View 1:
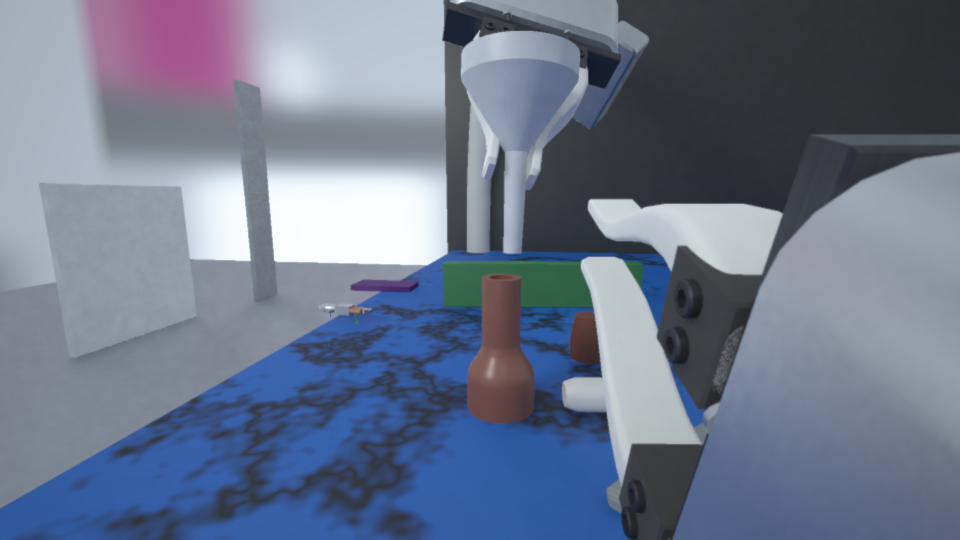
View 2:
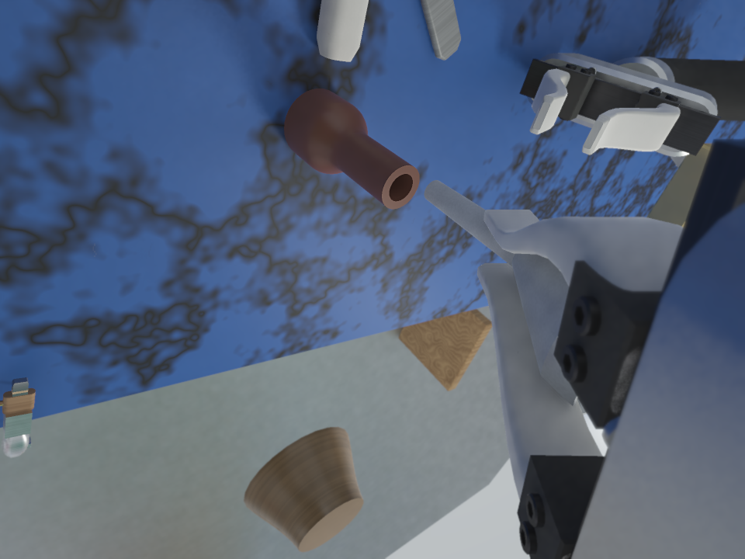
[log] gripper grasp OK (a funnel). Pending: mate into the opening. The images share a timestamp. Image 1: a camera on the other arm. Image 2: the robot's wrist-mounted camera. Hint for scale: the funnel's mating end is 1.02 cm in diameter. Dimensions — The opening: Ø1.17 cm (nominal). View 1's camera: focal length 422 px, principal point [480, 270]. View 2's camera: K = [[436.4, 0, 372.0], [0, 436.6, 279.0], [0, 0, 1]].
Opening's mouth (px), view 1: [501, 277]
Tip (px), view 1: [512, 253]
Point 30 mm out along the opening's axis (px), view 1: [502, 213]
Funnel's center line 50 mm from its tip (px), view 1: [516, 141]
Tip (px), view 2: [432, 190]
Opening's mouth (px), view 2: [401, 187]
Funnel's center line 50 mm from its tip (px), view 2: [536, 263]
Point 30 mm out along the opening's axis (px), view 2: [454, 227]
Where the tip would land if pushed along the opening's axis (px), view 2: [412, 175]
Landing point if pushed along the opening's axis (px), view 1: [512, 279]

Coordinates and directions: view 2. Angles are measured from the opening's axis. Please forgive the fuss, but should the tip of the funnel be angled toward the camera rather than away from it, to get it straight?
Yes

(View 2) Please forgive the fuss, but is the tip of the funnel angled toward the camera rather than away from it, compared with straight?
No

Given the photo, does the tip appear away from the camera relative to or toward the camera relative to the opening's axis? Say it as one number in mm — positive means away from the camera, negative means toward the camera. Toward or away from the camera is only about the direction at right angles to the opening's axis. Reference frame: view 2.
1.4

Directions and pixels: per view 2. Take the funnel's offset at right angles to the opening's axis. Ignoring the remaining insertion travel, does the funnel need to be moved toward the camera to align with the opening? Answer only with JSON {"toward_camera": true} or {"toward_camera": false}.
{"toward_camera": true}

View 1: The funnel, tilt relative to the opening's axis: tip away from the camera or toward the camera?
Toward

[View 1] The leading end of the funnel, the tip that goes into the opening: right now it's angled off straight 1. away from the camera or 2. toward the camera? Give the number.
2
